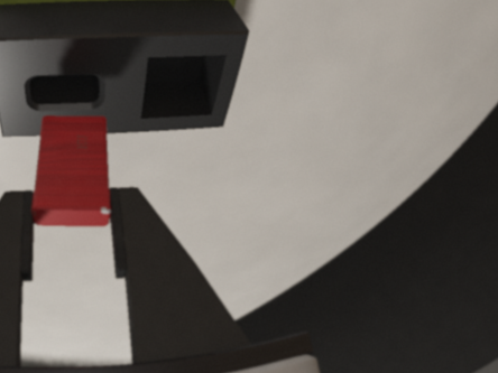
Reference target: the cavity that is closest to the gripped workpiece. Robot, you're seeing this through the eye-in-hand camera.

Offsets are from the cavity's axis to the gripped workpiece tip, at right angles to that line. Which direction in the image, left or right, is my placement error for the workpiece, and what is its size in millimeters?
Right, 3 mm
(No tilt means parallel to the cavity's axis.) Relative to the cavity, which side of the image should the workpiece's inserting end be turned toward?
Left
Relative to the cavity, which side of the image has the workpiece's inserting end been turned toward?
Right
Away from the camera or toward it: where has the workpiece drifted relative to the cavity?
Away from it
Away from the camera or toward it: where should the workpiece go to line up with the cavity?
Toward it
